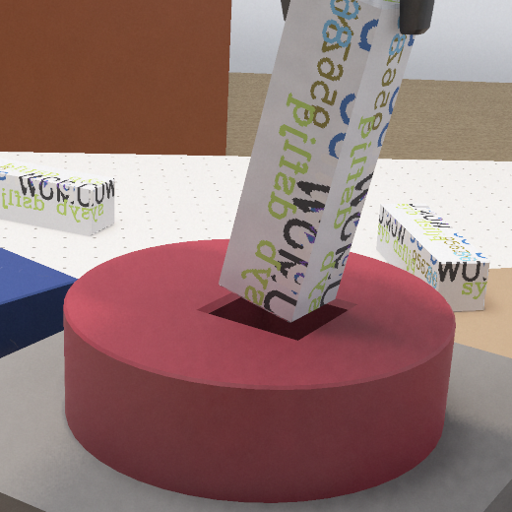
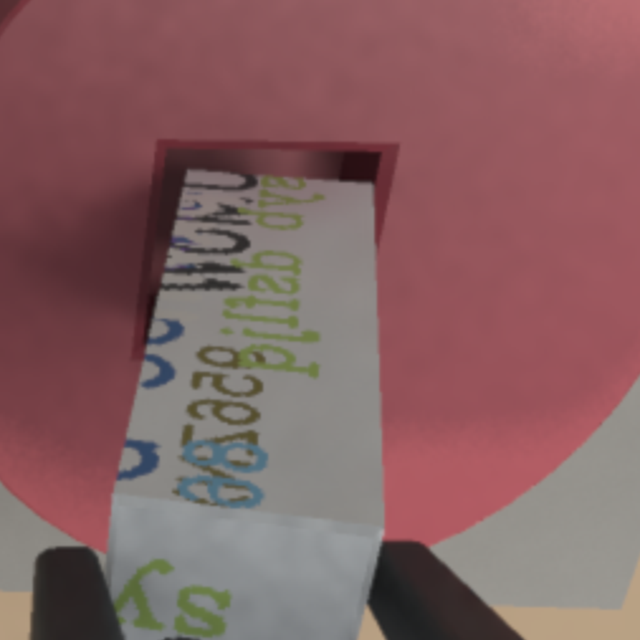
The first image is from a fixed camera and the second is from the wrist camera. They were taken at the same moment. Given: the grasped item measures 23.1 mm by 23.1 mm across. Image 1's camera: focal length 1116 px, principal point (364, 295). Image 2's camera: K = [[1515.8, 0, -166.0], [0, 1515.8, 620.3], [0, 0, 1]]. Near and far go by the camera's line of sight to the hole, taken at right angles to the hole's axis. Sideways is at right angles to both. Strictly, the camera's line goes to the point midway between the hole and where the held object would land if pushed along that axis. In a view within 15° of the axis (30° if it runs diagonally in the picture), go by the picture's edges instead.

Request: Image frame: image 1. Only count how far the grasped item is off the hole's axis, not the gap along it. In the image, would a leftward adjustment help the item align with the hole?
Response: No

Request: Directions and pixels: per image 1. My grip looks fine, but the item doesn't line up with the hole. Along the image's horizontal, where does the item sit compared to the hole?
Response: To the left of it.

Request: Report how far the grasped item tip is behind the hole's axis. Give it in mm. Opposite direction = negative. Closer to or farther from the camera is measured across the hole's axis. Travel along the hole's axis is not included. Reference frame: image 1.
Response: -1

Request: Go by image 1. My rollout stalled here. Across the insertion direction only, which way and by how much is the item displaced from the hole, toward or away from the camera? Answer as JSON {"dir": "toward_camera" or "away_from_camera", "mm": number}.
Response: {"dir": "toward_camera", "mm": 1}

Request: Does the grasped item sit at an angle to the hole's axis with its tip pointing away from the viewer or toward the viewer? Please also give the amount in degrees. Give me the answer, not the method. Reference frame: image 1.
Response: away, 4.2°

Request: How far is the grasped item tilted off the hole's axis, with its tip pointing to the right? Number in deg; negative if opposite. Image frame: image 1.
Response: -11.1

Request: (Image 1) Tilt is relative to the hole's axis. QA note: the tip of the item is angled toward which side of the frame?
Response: Left
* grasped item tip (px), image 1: (277, 294)
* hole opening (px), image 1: (278, 307)
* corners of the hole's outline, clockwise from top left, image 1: (204, 309), (263, 280), (349, 304), (295, 336)
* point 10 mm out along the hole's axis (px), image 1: (280, 272)
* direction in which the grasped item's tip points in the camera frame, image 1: [-0.28, 0.87, 0.41]
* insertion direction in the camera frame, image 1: [-0.08, 0.93, 0.36]
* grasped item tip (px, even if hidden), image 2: (265, 259)
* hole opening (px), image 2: (259, 256)
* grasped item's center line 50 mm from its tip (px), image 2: (246, 443)
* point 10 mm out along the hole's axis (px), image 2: (272, 285)
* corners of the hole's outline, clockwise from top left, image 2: (167, 152), (385, 155), (344, 354), (143, 349)
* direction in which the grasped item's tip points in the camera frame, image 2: [0.26, -0.58, 0.77]
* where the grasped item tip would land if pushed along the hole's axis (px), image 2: (260, 248)
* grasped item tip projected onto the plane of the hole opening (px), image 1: (276, 308)
